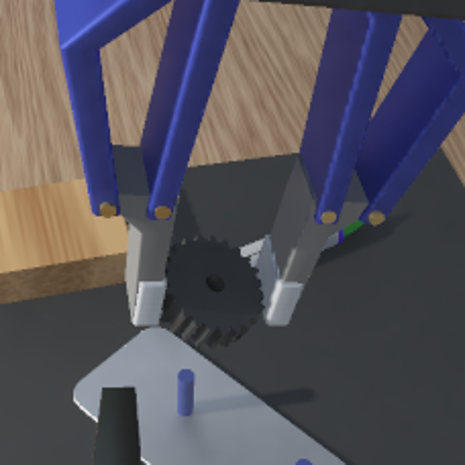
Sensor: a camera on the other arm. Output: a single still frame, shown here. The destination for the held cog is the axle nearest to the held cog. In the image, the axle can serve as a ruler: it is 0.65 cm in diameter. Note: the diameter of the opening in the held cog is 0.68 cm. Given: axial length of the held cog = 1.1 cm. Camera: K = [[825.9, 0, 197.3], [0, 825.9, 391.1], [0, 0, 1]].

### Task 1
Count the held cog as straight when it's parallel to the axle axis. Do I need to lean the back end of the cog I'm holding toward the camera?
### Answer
No.
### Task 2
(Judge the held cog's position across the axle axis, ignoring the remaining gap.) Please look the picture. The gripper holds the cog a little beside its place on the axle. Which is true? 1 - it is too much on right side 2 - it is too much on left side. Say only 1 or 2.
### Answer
1
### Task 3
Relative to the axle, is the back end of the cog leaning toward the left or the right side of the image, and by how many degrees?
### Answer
Toward the right side, 21 degrees
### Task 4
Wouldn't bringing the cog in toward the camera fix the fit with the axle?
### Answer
Yes
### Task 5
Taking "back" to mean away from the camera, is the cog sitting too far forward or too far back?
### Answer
too far back
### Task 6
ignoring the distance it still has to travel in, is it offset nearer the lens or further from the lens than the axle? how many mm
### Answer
further from the lens, 2 mm
